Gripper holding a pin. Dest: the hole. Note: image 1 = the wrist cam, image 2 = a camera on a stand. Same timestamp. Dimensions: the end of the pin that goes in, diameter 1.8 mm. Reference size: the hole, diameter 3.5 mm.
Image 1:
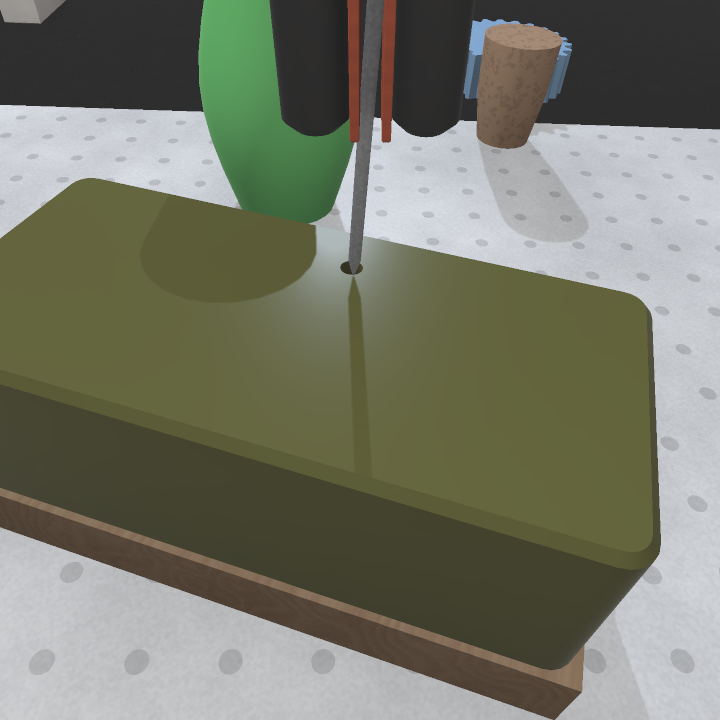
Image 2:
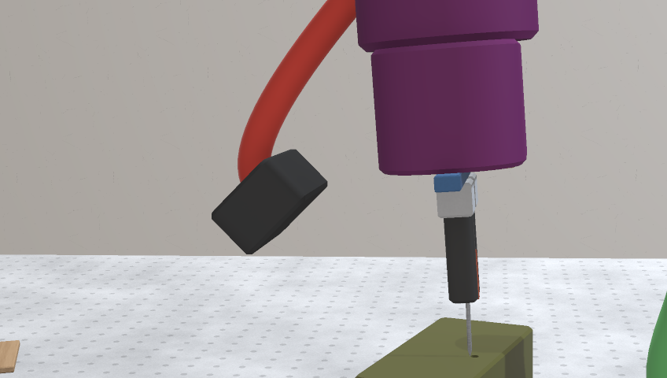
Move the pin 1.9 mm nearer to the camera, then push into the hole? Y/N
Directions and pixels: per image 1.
No. That move goes the wrong way. Move the pin 1.9 mm further from the camera. Then guide it straight in.
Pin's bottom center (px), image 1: (353, 274)
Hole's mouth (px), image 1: (351, 267)
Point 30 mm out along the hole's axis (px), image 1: (359, 58)
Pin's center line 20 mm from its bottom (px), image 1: (363, 150)
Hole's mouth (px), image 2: (474, 356)
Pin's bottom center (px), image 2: (470, 356)
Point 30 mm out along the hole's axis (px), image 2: (474, 286)
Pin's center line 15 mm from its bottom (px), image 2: (468, 321)
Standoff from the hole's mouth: 0.2 mm
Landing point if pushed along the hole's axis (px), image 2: (470, 356)
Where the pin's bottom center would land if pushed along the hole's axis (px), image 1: (353, 275)

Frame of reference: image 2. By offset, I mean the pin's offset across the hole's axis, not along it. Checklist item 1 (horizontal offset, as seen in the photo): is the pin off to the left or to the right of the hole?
Left

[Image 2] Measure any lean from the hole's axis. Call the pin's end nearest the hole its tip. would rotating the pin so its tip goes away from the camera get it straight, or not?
no
